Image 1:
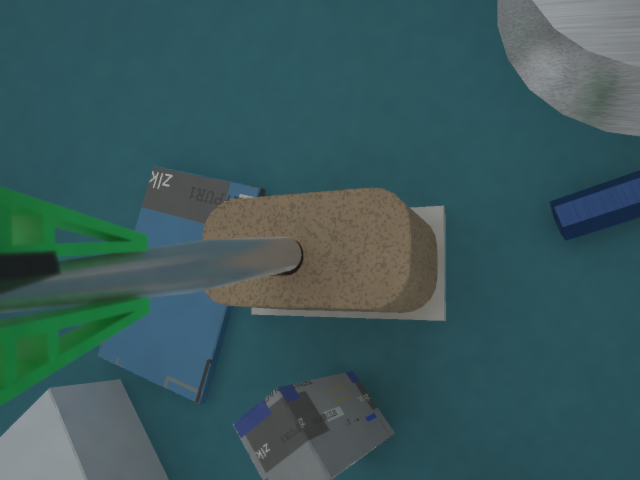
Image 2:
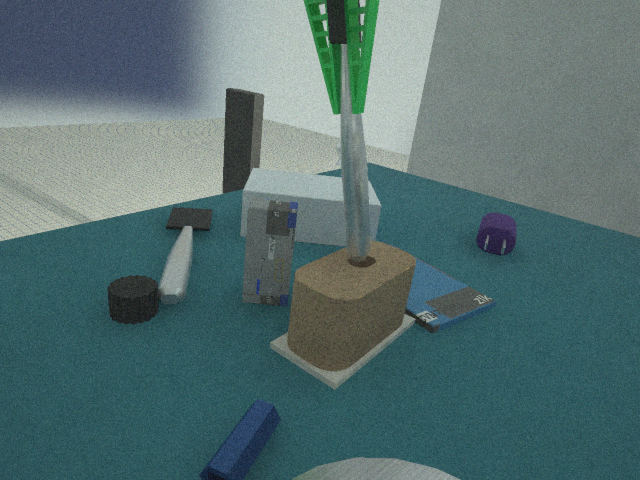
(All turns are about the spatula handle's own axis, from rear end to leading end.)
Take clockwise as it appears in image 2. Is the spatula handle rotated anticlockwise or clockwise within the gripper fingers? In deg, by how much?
14 degrees anticlockwise
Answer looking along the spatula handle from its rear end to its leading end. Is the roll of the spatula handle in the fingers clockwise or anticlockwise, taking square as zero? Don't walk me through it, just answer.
Anticlockwise
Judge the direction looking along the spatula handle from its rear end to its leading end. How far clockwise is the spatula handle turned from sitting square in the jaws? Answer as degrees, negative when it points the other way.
-14
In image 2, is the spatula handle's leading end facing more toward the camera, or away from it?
Away
